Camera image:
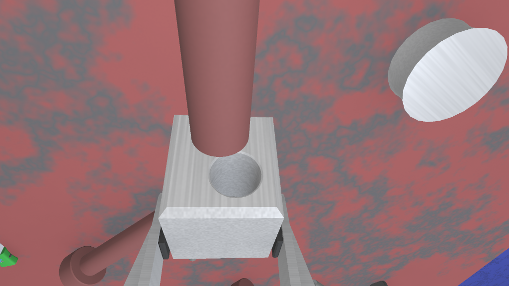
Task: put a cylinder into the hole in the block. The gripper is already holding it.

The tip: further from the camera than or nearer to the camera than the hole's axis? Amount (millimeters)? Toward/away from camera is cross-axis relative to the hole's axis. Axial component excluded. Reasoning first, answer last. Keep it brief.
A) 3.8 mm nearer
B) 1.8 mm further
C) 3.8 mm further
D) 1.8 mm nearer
Tip at x=220, y=140, hole at x=235, y=173
Gap along the axis ≈ 11.9 mm
Pushed straight in, it lands at x=220, y=166
Its miss has a component of 5.6 px further from the camera
Scale that way ≈ 3.1 px/mm
Offset = 5.6 / 3.1 = 1.8 mm
Final answer: B
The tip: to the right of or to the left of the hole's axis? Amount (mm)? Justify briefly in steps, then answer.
Tip at x=220, y=140, hole at x=235, y=173
Gap along the axis ≈ 11.9 mm
Pushed straight in, it lands at x=220, y=166
Its miss has a component of 15.8 px to the left
Scale that way ≈ 3.66 px/mm
Offset = 15.8 / 3.66 = 4.3 mm
Final answer: 4.3 mm left
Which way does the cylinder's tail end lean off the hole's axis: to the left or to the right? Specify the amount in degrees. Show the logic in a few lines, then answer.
Tip at x=220, y=140
30 mm back along its center line: x=217, y=23
If it were straight, that would be at x=221, y=31
The difference has a component of 4.1 px to the left
At about 5.91 px/mm, that's 4.1 / 5.91 = 0.7 mm
Its tail end leans asin(0.7 / 30) = 1° that way, so its tip points to the right
Final answer: 1° left
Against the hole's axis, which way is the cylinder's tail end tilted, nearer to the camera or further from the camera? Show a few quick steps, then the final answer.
Tip at x=220, y=140
30 mm back along its center line: x=217, y=23
If it were straight, that would be at x=221, y=31
The difference has a component of 7.8 px further from the camera
At about 3.31 px/mm, that's 7.8 / 3.31 = 2.4 mm
Its tail end leans asin(2.4 / 30) = 5° that way, so its tip points nearer to the camera
Final answer: Further
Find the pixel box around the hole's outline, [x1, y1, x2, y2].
[209, 152, 261, 196]
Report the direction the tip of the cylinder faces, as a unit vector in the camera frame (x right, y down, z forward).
[-0.06, 0.67, 0.74]
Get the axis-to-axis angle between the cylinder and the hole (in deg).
5
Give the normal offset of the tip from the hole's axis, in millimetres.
4.7
